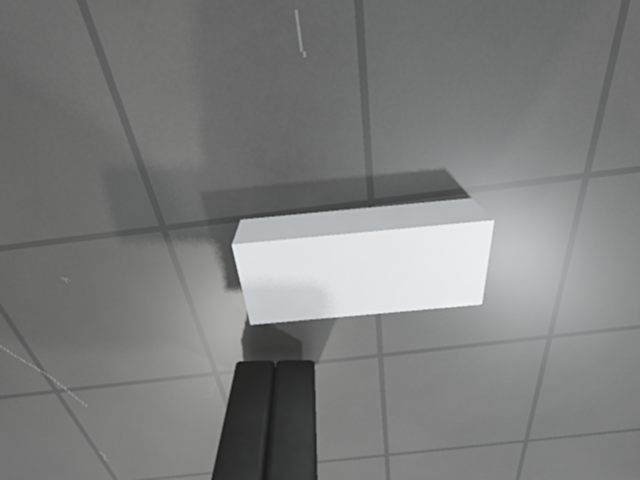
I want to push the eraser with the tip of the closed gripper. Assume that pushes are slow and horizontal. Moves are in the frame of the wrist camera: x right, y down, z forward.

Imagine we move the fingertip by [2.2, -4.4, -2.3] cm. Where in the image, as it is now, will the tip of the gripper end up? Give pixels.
[353, 227]

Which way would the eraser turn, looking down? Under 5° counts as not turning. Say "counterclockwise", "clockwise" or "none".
clockwise

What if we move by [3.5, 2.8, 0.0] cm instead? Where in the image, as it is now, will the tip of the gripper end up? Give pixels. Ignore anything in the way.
[389, 465]
